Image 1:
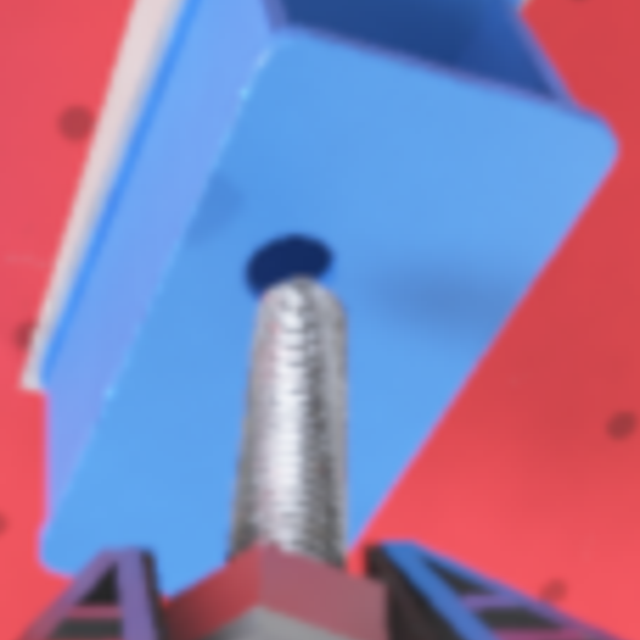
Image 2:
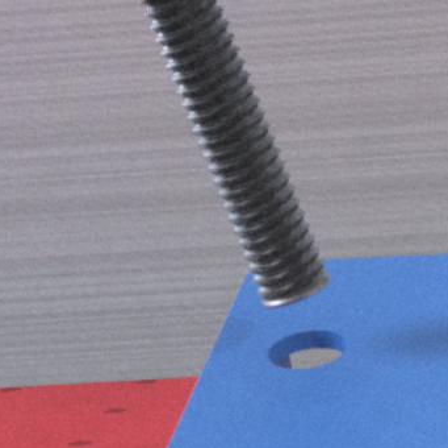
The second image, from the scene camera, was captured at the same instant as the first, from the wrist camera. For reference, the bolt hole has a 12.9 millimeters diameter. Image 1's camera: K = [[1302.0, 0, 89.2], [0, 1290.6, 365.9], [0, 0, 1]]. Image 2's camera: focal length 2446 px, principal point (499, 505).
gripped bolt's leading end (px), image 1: (301, 318)
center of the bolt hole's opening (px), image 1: (290, 272)
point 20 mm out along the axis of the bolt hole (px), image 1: (313, 368)
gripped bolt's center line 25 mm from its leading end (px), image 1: (295, 416)
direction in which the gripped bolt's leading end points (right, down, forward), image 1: [0.17, -0.48, 0.86]
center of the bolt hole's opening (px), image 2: (307, 349)
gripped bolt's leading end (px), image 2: (297, 293)
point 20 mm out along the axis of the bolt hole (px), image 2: (287, 237)
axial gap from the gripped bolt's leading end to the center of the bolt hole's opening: 10.1 mm
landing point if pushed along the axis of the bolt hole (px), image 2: (307, 349)
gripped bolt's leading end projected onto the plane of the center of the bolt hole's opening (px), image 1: (290, 272)

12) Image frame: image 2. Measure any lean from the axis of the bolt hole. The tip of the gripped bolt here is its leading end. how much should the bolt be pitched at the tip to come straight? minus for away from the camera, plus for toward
-11°

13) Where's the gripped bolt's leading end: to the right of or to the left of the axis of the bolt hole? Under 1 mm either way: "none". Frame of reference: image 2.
none

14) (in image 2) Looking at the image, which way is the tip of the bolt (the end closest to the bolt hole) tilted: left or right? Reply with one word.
right

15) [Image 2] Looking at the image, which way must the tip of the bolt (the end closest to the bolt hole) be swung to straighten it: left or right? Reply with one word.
left
